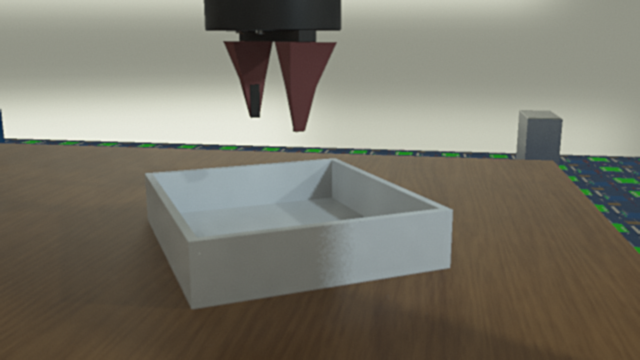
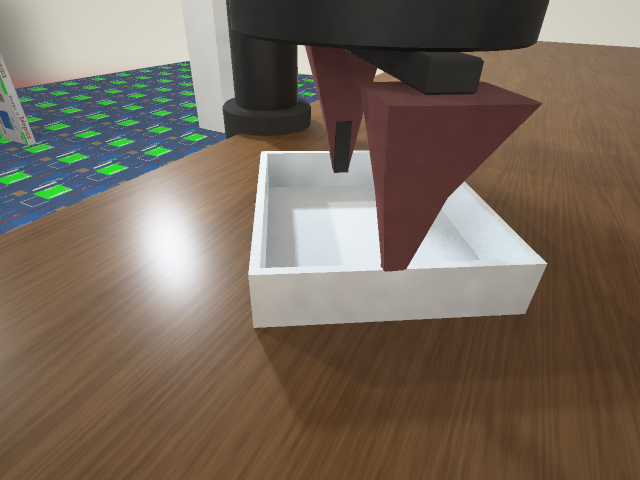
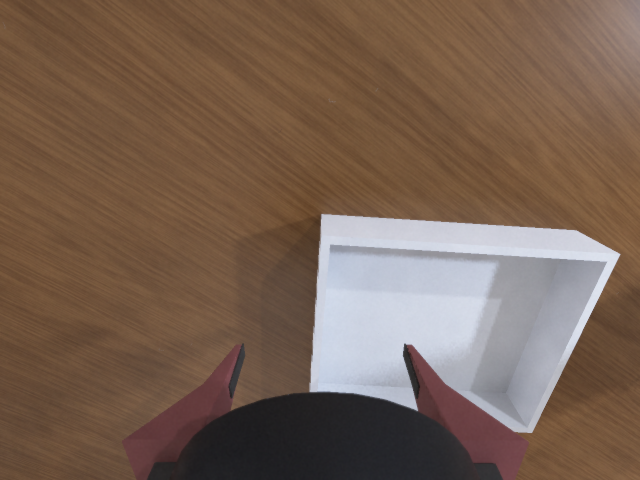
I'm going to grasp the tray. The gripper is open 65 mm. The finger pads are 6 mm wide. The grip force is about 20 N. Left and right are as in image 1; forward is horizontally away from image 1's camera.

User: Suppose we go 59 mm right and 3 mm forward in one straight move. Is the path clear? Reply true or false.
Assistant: true
